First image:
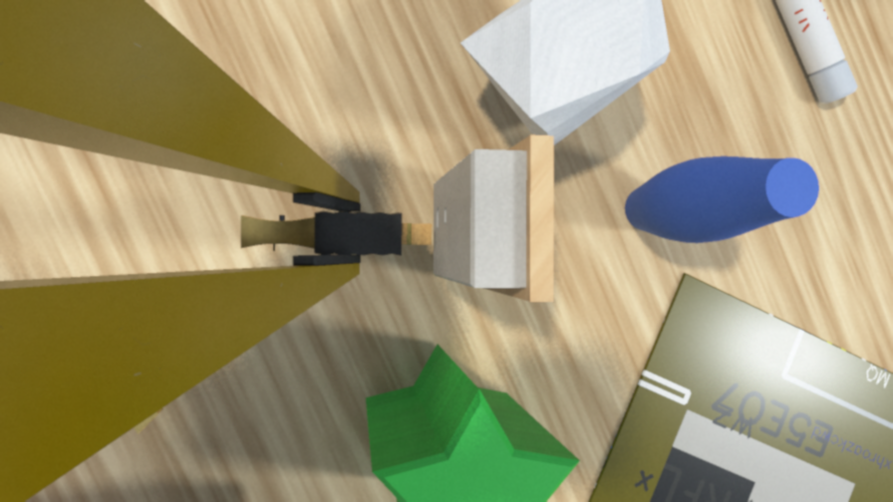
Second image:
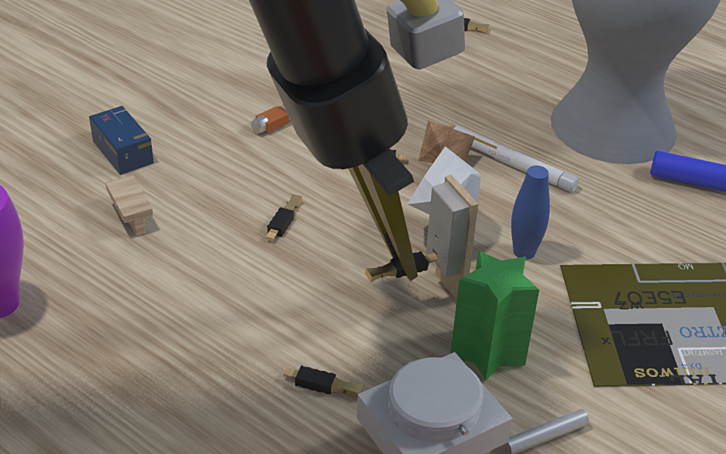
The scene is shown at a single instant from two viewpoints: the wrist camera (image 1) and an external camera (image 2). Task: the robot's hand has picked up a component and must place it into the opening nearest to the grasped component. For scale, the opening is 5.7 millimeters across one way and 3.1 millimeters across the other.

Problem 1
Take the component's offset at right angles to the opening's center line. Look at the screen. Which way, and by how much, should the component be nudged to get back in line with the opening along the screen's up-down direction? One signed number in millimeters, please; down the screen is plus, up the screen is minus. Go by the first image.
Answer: -3.7 mm
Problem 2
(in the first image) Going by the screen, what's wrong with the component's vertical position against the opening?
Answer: It's low
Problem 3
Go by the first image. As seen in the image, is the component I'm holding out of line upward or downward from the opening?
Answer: downward
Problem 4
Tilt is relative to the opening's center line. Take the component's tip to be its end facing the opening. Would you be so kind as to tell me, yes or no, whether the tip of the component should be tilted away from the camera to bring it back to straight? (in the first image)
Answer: No
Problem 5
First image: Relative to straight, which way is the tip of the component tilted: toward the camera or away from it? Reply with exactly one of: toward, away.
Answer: away
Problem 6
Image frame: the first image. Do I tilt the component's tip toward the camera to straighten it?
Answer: Yes.
